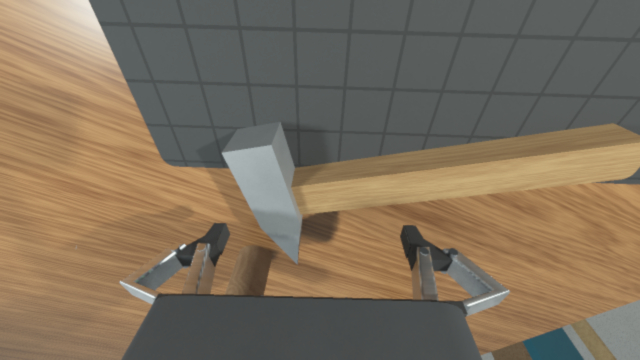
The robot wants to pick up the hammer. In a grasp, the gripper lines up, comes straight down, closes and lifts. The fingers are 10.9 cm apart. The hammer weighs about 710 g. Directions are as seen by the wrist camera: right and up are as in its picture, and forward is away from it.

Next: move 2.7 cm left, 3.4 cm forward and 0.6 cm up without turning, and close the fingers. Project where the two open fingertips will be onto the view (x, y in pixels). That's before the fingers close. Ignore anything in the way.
(210, 212) and (350, 213)

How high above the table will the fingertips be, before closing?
1.7 cm

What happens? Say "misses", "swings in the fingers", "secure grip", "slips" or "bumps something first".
secure grip
